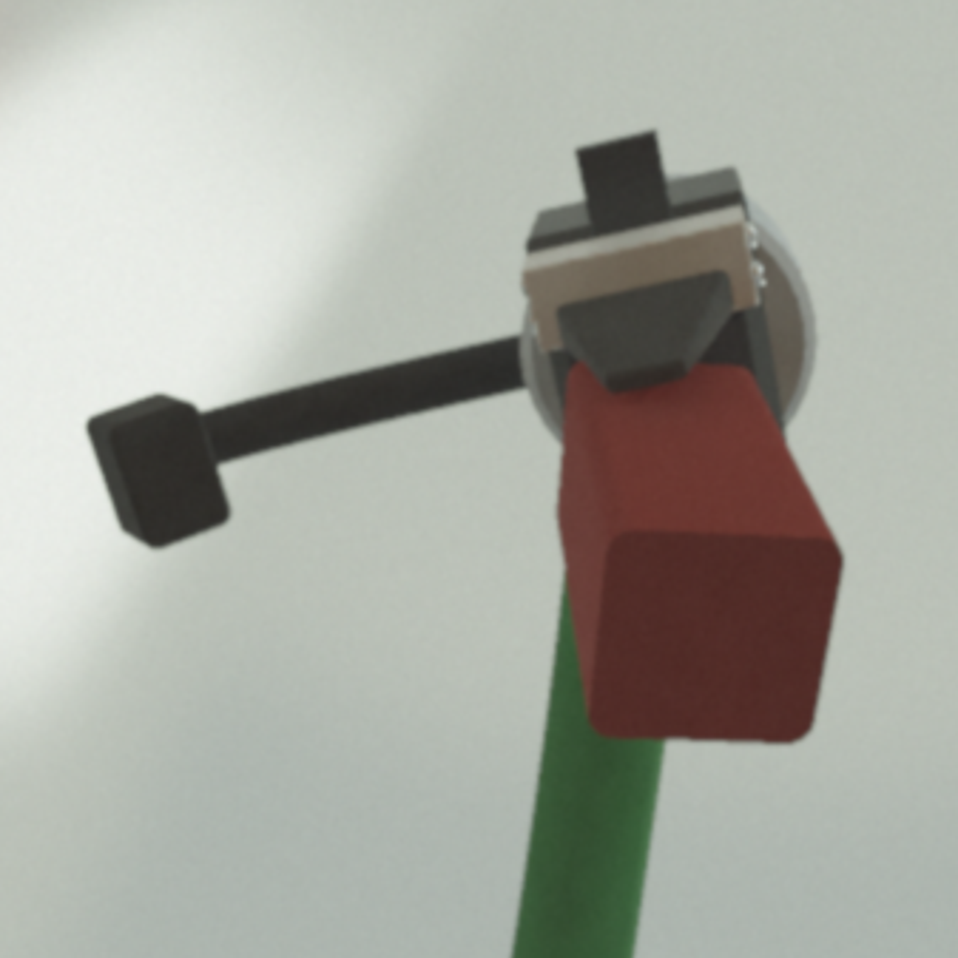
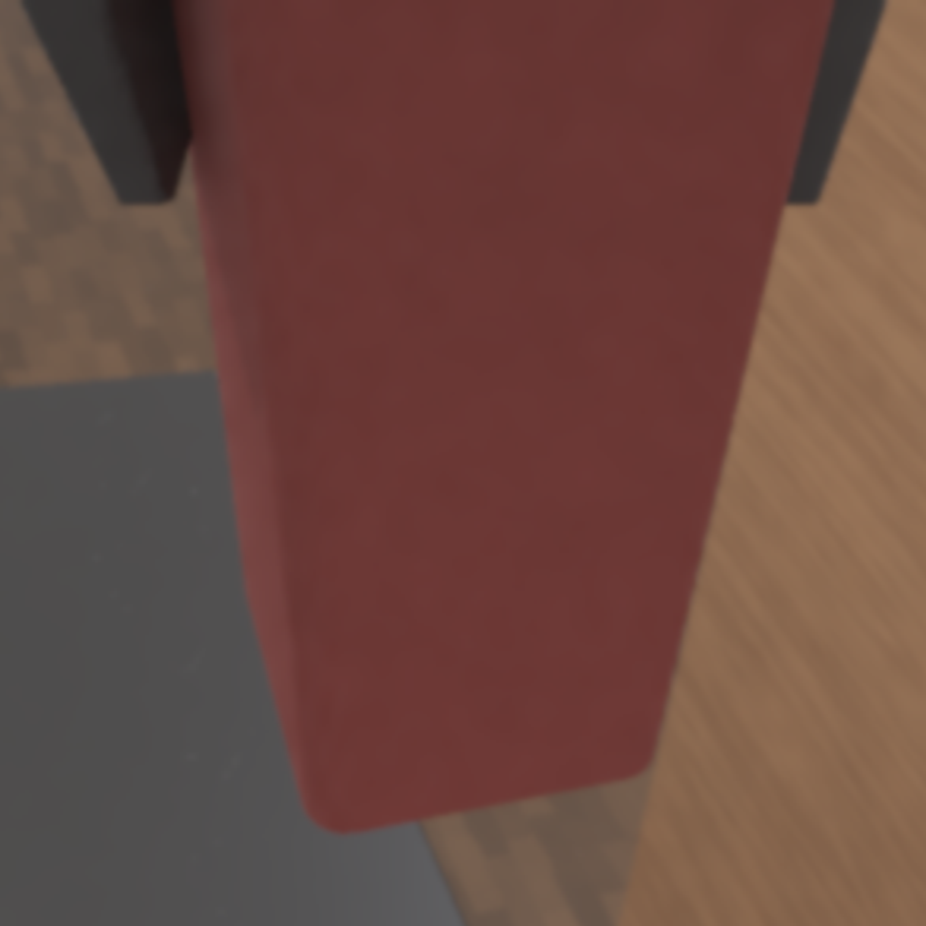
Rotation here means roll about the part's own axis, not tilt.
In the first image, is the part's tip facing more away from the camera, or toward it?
toward
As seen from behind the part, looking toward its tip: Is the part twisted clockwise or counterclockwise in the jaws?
counterclockwise
